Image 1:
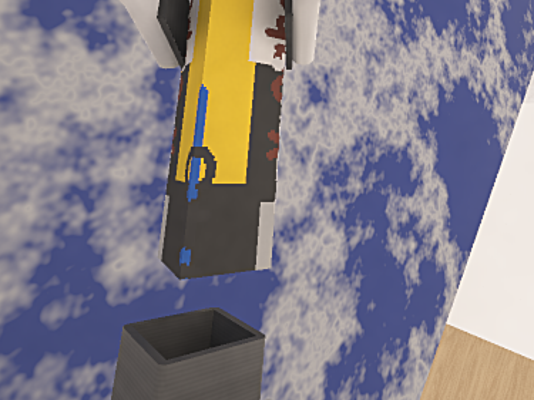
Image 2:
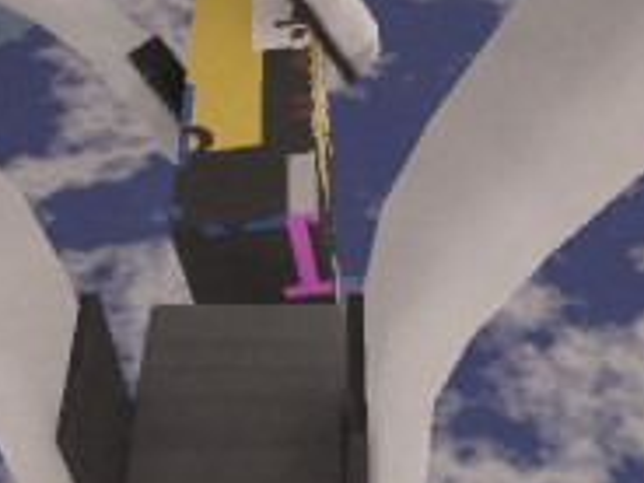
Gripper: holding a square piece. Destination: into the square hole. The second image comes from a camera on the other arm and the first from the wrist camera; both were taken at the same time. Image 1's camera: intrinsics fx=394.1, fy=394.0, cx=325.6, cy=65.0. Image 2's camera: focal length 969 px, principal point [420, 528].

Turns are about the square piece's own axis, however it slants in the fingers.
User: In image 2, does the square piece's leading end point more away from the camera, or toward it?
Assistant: toward
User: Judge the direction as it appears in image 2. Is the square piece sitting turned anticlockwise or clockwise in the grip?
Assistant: clockwise
